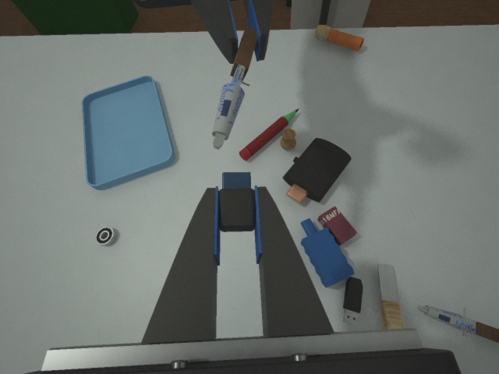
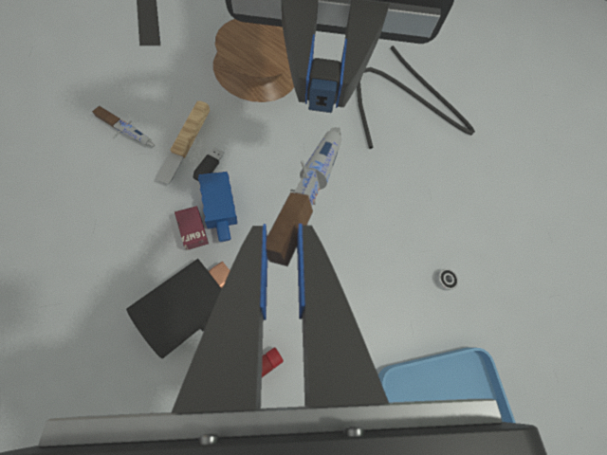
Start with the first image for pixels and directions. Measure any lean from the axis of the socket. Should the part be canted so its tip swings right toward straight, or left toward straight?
Right
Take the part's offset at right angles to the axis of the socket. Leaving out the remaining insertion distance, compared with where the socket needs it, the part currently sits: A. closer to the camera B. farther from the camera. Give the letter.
B
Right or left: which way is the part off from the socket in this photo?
It's off to the left.
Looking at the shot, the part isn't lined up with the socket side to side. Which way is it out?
Left
